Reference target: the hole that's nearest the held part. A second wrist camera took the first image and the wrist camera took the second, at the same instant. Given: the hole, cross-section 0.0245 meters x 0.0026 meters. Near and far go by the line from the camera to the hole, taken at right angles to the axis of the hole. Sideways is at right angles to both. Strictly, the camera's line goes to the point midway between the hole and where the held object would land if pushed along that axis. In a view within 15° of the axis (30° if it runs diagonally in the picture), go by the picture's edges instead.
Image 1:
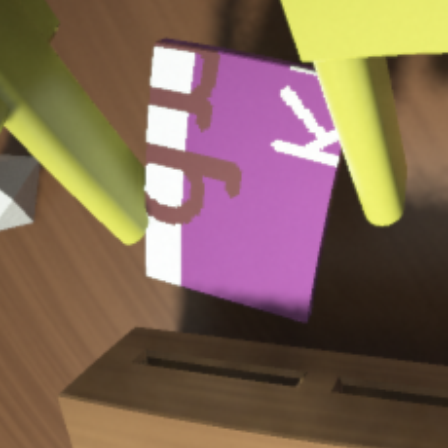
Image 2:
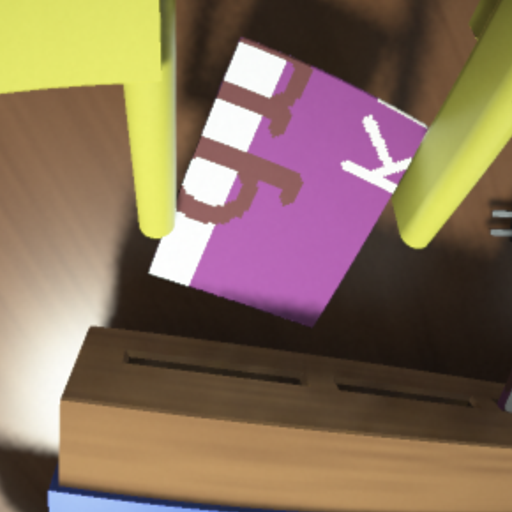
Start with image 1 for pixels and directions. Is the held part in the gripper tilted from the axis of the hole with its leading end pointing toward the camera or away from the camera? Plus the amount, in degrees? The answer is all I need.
16 degrees away
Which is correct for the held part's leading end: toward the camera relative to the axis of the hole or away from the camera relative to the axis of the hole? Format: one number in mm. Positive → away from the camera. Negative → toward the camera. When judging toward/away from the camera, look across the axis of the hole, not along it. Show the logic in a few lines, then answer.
Image 1: leading end at [225, 294], hole at [214, 367]
Image 2: leading end at [233, 297], hole at [217, 367]
Let g be the gap along the axis, d the offset away from image 1's camera, and s the offset to the right in image 1
s ≈ 2.4 mm
In image 1 it looks 9.4 mm out along the axis: 0.88 g + 0.48 d - 0.01 s = 9.4
In image 2 it looks 0.3 mm across the axis (right is positive): -0.59 d + 0.81 s = 0.3
Solving: g = 9.2 mm, d = 2.8 mm
Answer: 2.8
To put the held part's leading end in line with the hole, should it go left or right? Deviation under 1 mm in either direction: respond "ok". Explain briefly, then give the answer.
Leading end at [225, 294], hole at [214, 367]
Gap along the axis ≈ 9.2 mm
Pushed straight in, it lands at [230, 355]
Its miss has a component of 17.0 px right
Scale that way ≈ 7.01 px/mm
Offset = 17.0 / 7.01 = 2.4 mm
Answer: Left
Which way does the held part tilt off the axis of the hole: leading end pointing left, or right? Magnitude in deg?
5 degrees left
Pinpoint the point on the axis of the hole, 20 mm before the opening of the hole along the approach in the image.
[204, 222]
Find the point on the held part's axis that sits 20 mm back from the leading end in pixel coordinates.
[238, 156]
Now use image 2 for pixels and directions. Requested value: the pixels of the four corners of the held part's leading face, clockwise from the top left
[150, 266], [309, 320], [311, 328], [148, 273]
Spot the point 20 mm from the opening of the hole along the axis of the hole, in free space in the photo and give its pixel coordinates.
[245, 225]
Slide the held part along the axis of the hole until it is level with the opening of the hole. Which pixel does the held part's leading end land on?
[221, 356]
